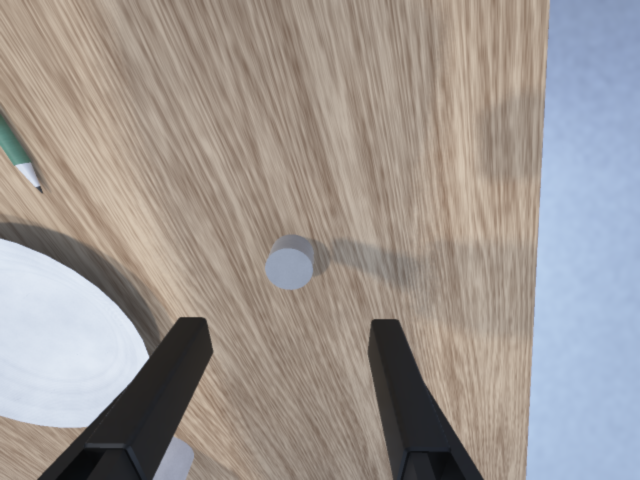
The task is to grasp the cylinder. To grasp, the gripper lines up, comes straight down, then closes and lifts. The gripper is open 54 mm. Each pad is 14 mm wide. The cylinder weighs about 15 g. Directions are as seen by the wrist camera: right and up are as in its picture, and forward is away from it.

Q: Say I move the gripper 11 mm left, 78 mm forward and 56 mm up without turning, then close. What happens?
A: The fingers miss it, and close on air.

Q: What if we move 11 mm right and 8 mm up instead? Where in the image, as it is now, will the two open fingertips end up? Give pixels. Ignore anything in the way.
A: (242, 312) and (400, 314)

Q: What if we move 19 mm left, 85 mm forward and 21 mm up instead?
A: (237, 257) and (317, 258)

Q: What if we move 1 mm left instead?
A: (208, 335) and (366, 337)

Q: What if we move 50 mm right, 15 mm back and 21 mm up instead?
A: (363, 280) and (553, 282)
